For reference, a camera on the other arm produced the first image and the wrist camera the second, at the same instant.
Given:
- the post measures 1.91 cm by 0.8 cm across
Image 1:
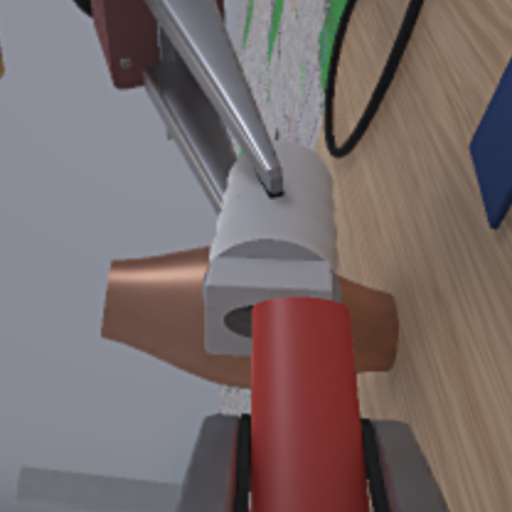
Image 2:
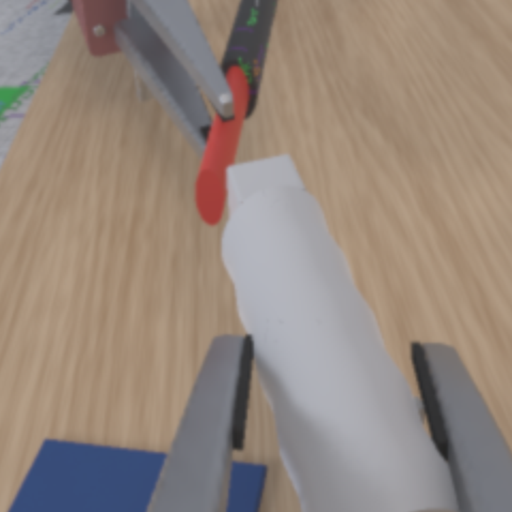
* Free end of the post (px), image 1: (300, 310)
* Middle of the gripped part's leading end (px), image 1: (268, 322)
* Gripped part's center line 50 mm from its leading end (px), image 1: (277, 219)
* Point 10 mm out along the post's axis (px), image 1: (299, 268)
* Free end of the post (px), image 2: (209, 197)
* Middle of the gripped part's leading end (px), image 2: (259, 202)
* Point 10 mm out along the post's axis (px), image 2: (202, 224)
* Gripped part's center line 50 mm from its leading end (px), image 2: (331, 386)
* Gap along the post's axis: 7.9 mm
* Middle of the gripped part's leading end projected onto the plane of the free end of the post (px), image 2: (263, 181)
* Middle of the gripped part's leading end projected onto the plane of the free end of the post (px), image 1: (268, 356)
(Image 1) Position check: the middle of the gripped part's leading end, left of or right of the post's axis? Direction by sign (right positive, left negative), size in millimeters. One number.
-6.7
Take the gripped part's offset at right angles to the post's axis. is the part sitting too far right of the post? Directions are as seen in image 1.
no
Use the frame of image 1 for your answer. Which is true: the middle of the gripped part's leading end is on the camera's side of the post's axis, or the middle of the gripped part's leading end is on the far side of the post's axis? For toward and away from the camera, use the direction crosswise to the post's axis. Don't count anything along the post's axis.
Far side
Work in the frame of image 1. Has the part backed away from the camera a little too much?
Yes
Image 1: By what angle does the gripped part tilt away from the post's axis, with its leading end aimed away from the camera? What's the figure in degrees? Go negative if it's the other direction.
-22
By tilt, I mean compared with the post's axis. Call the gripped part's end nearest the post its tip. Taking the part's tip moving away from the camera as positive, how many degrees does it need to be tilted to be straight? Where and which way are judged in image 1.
22°
